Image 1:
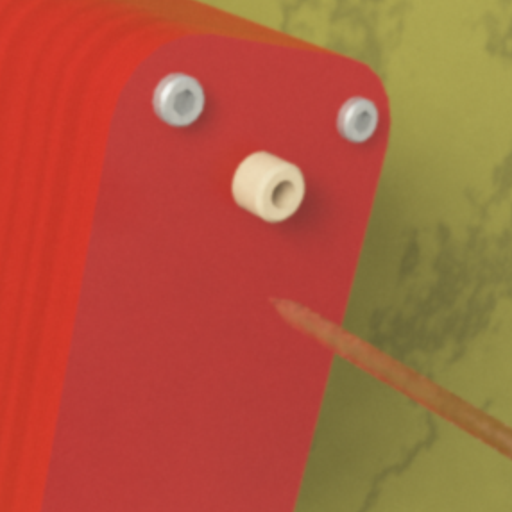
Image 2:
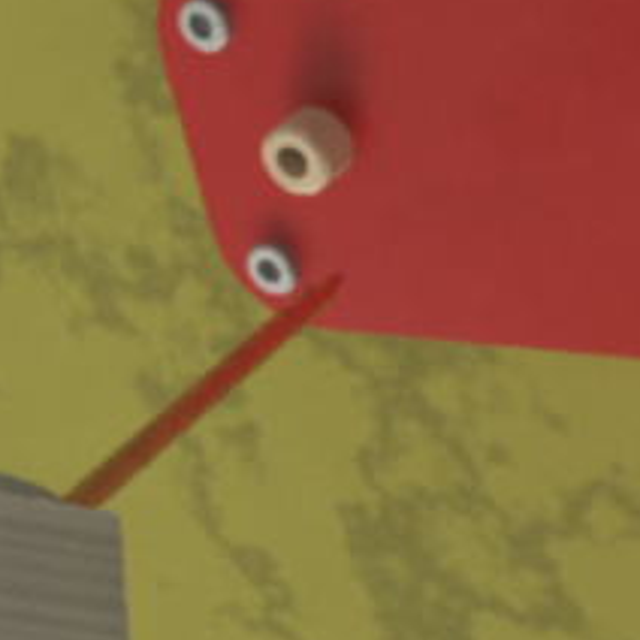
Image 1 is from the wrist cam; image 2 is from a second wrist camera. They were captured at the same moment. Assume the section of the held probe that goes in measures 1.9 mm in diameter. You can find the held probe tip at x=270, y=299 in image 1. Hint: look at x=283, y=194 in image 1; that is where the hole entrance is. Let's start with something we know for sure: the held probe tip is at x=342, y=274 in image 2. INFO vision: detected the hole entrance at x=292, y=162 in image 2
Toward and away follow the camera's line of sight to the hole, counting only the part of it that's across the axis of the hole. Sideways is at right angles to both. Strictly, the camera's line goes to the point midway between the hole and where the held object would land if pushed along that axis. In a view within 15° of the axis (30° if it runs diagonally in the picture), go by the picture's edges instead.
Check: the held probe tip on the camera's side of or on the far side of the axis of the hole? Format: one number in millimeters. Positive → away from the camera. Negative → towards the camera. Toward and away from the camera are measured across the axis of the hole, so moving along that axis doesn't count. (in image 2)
-2.9
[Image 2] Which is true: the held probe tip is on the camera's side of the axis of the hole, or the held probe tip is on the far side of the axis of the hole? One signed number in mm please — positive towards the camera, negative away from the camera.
2.9
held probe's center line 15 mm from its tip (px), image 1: x=397, y=375
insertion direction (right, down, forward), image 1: [-0.71, -0.39, 0.58]
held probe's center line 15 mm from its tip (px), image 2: x=216, y=384
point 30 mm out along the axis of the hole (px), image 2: x=29, y=368
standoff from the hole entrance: 6.7 mm
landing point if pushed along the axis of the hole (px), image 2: x=394, y=229
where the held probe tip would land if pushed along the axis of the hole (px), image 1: x=221, y=269
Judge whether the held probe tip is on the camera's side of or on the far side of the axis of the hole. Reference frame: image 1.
camera's side
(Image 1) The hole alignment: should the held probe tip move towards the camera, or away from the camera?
away
